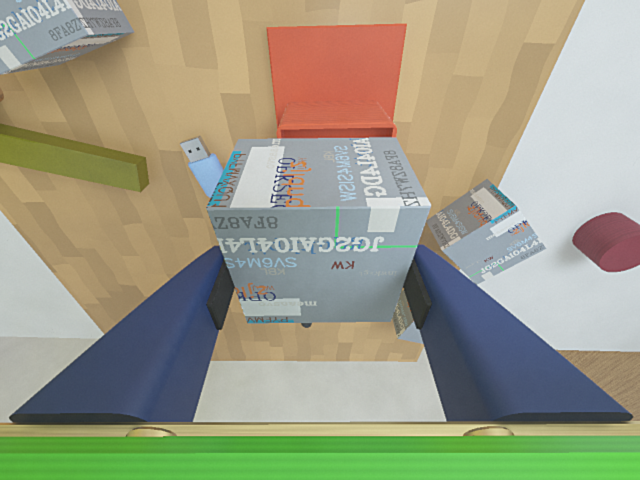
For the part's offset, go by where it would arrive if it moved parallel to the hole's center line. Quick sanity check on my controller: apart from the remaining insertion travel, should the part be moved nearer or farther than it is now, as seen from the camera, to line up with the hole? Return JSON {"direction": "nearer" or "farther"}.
{"direction": "farther"}
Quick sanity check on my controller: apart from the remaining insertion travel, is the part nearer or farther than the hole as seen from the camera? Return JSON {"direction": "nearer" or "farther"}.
{"direction": "nearer"}
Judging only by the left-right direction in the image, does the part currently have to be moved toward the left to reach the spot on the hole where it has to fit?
No
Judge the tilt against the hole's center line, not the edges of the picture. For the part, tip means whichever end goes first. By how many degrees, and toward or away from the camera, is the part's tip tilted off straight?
5 degrees, toward the camera.
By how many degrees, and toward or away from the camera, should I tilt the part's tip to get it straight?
5 degrees, away from the camera.
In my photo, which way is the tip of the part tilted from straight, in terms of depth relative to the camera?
Toward the camera
